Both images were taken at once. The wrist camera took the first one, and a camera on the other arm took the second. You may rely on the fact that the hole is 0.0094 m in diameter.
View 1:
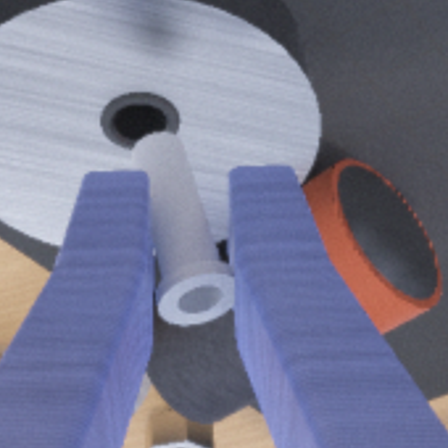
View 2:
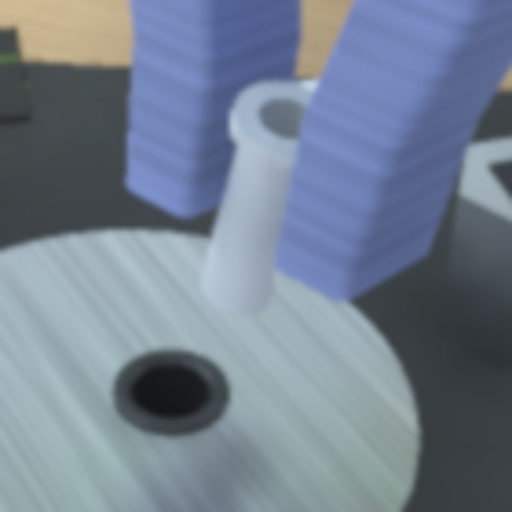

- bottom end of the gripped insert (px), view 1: x=157, y=151
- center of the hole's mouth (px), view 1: x=140, y=125
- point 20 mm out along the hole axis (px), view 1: x=137, y=218
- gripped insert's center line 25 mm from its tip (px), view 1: x=196, y=287
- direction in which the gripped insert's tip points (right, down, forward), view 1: [-0.23, -0.61, 0.76]
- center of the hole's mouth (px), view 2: x=171, y=386
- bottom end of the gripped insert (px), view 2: x=236, y=288
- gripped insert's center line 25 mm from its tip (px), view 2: x=283, y=131
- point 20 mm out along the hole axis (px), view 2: x=172, y=256
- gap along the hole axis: 12.6 mm
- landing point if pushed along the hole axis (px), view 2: x=232, y=368
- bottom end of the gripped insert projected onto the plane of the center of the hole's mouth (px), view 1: x=158, y=95
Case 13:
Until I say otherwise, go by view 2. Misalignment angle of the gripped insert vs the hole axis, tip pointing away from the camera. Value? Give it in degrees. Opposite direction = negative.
8
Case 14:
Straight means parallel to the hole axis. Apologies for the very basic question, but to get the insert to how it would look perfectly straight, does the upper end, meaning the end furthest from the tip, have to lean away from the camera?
Yes
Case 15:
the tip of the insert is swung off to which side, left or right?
left
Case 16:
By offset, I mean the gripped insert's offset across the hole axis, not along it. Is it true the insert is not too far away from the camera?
No
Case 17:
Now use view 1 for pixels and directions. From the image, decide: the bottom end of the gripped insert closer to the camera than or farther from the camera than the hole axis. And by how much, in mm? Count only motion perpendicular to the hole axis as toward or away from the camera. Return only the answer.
closer, 7.4 mm
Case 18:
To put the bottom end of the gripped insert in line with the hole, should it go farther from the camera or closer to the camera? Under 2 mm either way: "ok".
farther
